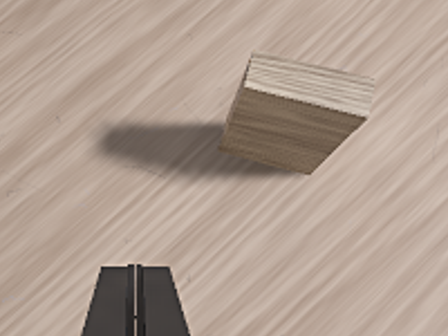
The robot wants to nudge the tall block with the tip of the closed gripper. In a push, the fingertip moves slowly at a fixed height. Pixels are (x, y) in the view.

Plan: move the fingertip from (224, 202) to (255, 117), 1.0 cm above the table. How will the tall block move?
It slides, and turns clockwise by about 50° (seen from above).
